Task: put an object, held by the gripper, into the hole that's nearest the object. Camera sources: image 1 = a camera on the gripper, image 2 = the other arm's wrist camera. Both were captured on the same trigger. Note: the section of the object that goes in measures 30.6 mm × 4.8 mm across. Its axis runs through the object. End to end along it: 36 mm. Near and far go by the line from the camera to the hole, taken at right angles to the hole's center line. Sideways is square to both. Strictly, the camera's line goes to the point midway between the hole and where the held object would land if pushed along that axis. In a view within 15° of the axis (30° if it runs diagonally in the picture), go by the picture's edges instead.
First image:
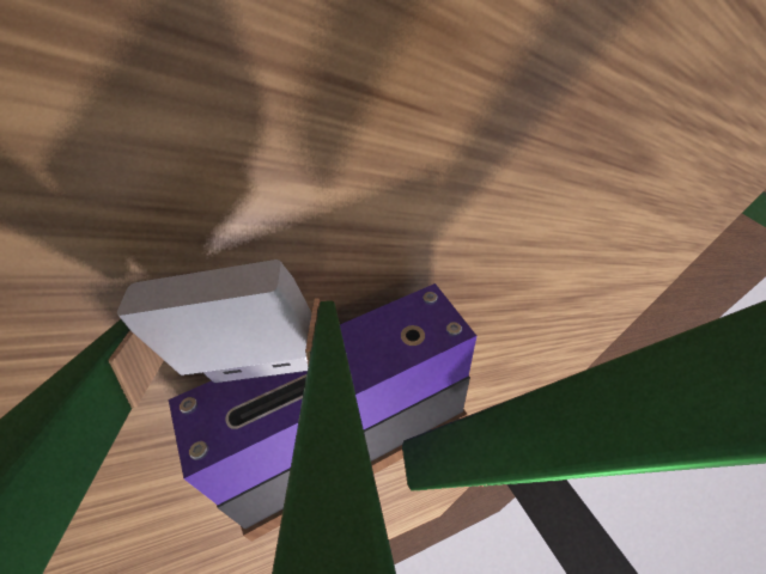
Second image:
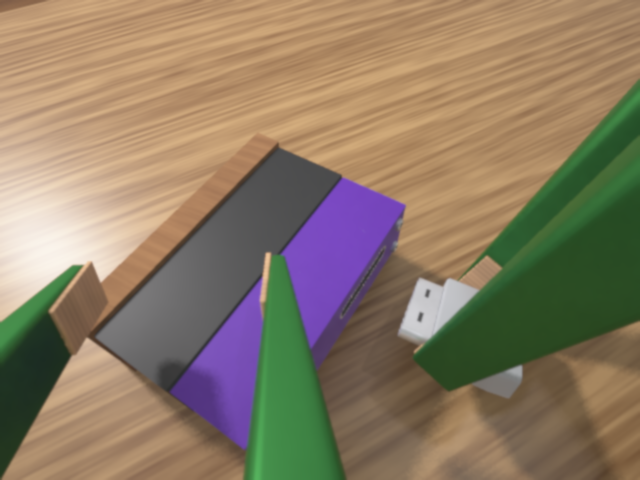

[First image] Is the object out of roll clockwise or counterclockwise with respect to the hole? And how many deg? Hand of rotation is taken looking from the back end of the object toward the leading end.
clockwise, 25°
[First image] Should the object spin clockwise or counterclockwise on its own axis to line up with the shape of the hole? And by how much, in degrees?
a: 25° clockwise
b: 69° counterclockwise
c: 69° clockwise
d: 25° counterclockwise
d
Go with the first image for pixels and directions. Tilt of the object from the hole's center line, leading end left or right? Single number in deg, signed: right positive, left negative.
7
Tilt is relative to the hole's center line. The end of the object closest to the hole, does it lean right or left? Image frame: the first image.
It leans right.
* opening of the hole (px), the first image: [279, 397]
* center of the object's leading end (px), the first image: [264, 368]
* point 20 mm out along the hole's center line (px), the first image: [262, 364]
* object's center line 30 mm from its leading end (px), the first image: [212, 303]
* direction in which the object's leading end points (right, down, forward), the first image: [0.18, 0.63, 0.75]
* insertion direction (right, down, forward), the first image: [0.05, 0.65, 0.76]
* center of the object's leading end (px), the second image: [409, 304]
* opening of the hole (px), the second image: [364, 280]
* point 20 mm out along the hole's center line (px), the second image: [415, 307]
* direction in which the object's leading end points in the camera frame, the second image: [-0.90, -0.37, 0.22]
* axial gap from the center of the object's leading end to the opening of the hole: 18 mm
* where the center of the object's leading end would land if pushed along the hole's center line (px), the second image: [364, 280]
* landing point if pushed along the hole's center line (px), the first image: [279, 397]
